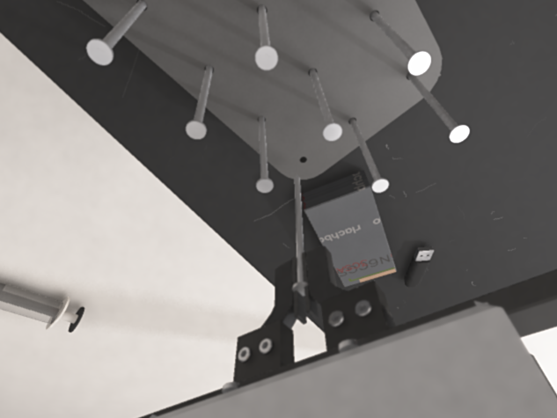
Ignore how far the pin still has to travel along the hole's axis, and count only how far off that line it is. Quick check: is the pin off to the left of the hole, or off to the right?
It's off to the left.
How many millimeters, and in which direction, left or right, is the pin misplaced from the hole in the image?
4.4 mm, left
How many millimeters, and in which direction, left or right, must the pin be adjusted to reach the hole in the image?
4.4 mm, right
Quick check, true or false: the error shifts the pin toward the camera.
False
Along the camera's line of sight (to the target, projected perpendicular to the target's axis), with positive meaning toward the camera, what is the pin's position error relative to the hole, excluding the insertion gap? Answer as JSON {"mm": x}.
{"mm": -2.4}
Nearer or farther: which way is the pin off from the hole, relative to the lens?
Farther
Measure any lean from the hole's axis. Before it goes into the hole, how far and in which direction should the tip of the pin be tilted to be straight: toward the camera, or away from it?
7° toward the camera
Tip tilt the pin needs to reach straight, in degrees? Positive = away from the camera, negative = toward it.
-7°
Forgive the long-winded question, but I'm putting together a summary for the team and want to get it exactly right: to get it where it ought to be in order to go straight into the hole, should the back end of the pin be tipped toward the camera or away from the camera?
Away
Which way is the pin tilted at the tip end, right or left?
Right
